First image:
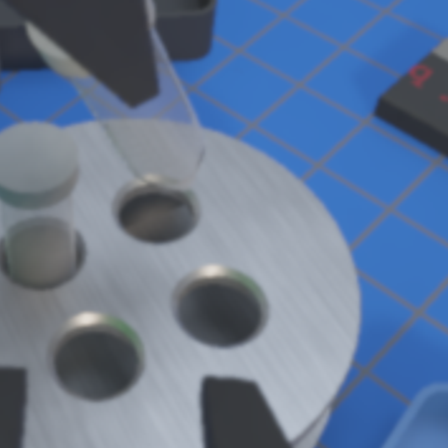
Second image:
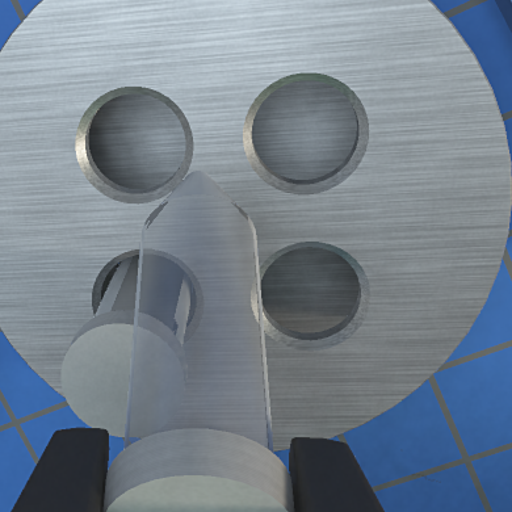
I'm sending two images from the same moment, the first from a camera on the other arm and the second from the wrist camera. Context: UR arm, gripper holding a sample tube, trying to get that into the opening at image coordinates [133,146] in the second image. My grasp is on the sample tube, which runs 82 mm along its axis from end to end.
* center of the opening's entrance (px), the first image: (155, 208)
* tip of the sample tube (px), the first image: (183, 182)
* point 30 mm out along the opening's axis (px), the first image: (160, 146)
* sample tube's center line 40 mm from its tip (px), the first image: (142, 109)
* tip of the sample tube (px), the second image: (198, 181)
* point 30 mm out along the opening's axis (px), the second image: (115, 174)
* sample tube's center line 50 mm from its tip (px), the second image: (198, 361)
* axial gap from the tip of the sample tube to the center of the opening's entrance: 33.2 mm
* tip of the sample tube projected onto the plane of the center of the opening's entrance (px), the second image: (206, 149)
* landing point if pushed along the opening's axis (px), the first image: (176, 250)
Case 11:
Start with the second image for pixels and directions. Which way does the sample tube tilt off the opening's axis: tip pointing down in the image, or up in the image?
up
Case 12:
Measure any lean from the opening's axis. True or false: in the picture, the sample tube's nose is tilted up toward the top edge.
True
